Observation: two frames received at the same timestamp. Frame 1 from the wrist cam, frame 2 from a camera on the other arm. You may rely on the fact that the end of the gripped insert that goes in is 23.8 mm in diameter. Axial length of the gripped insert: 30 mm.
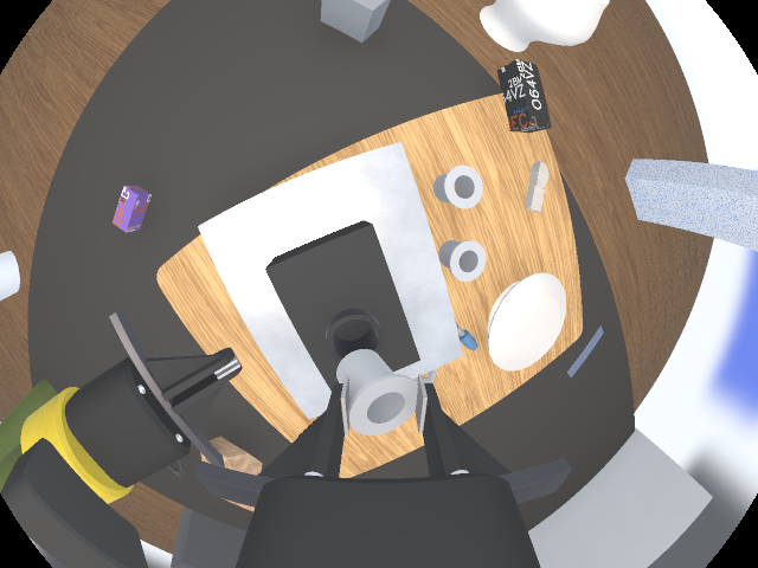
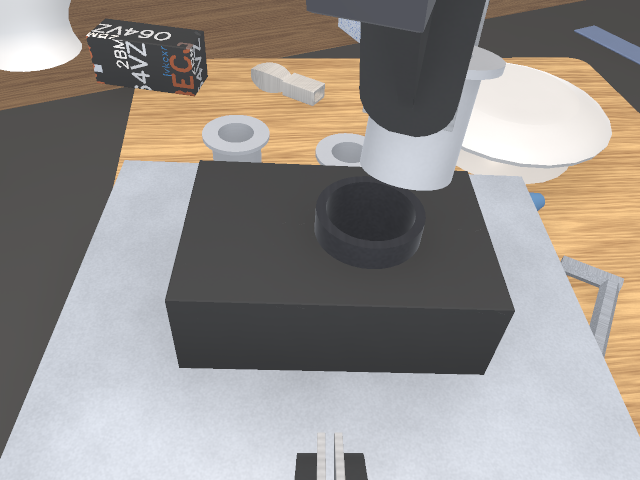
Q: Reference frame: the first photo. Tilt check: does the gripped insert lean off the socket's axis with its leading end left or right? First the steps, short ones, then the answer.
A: Leading end at [359, 369]
30 mm back along its center line: [386, 408]
If it were straight, that would be at [370, 411]
The difference has a component of 15.8 px right
At about 2.47 px/mm, that's 15.8 / 2.47 = 6.4 mm
Its back end leans asin(6.4 / 30) = 12° that way, so its leading end points left
So: Left
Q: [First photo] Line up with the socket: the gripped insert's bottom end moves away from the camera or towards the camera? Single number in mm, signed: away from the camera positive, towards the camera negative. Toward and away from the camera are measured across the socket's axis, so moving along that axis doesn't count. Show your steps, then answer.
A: The first photo: leading end at [359, 369], socket at [355, 341]
The second photo: leading end at [405, 168], socket at [370, 209]
Let g be the gap along the axis, d the offset away from the first photo's camera, and s the offset to the right in the first photo
s ≈ -1.6 mm
In the first photo it looks 14.4 mm out along the axis: 0.5 g + 0.87 d + 0.01 s = 14.4
In the second photo it looks 11.8 mm out along the axis: 0.76 g + 0.01 d + 0.64 s = 11.8
Solving: g = 16.8 mm, d = 6.9 mm
So: -6.9
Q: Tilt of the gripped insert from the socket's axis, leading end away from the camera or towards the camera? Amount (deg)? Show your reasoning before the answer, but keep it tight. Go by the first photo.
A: If it were straight, the gripped insert would be seen about 36° from end-on
It's seen about 40° from end-on
Its back end leans 40 - 36 = 4° away from the camera, so its leading end points towards the camera
So: Towards, 4°
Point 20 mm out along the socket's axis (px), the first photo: [360, 361]
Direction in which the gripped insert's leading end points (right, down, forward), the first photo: [-0.42, -0.28, 0.87]
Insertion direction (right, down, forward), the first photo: [-0.21, -0.29, 0.93]
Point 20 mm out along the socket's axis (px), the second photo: [380, 150]
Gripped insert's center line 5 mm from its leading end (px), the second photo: [410, 150]
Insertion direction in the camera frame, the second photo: [-0.06, 0.72, 0.69]
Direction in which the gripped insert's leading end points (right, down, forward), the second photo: [-0.14, 0.84, 0.53]
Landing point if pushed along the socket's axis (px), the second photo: [395, 217]
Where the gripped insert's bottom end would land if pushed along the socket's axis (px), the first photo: [355, 352]
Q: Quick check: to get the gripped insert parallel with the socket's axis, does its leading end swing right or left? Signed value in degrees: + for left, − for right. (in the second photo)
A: -2
